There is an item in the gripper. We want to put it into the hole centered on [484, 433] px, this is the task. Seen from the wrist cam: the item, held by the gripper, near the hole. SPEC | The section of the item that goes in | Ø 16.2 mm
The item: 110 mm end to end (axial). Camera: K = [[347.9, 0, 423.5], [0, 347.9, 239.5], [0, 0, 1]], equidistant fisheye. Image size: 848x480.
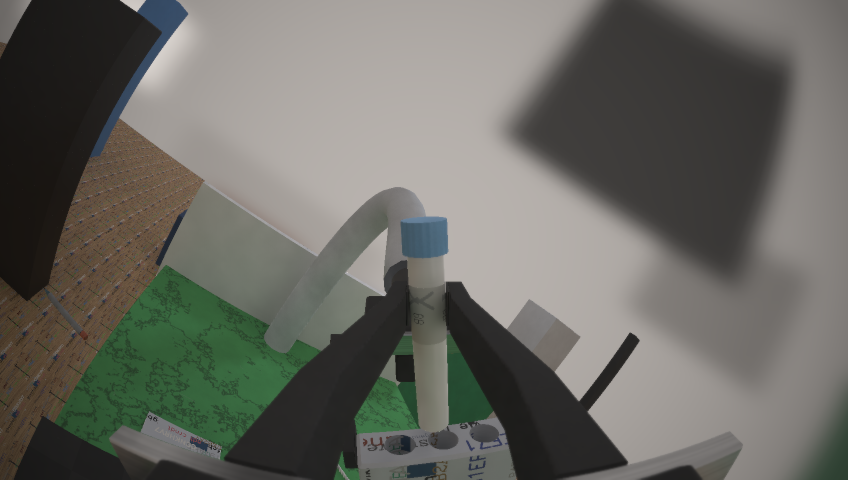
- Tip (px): [433, 423]
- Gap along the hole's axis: 9 mm
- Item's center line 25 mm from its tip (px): [431, 387]
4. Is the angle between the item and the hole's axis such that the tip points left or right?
Right
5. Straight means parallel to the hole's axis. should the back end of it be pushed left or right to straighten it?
right
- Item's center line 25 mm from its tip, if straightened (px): [434, 386]
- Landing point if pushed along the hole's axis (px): [433, 435]
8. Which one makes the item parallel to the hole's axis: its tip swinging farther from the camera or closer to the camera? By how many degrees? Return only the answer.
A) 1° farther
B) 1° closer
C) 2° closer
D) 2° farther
C
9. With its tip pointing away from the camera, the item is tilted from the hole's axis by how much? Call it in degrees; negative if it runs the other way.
2
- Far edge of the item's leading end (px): [435, 415]
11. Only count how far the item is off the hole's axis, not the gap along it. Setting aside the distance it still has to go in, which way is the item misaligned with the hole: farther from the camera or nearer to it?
Nearer
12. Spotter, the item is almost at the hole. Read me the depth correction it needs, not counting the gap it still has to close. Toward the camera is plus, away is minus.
-4 mm
